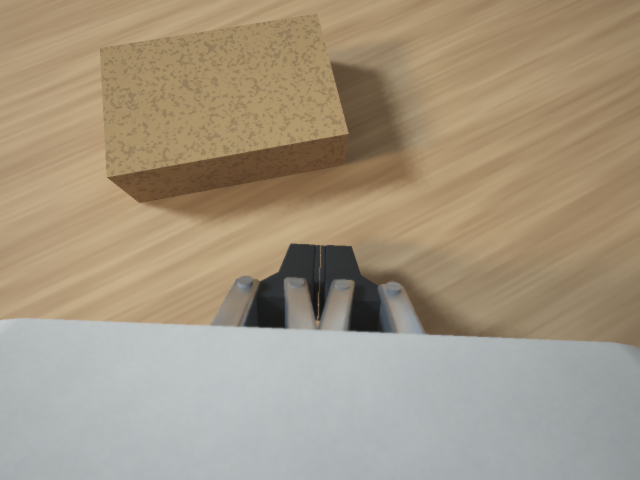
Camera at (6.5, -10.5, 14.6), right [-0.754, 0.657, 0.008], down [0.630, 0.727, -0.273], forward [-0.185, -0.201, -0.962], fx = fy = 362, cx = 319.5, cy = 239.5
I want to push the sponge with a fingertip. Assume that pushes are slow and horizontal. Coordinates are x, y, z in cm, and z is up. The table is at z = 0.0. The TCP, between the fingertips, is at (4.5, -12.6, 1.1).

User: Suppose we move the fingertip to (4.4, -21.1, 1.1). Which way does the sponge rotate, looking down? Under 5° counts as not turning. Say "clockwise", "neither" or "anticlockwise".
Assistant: clockwise

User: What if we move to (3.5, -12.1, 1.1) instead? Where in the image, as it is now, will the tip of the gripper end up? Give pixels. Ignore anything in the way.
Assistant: (346, 256)

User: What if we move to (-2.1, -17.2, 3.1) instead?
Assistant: (369, 56)

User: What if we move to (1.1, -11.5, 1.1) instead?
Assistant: (403, 229)
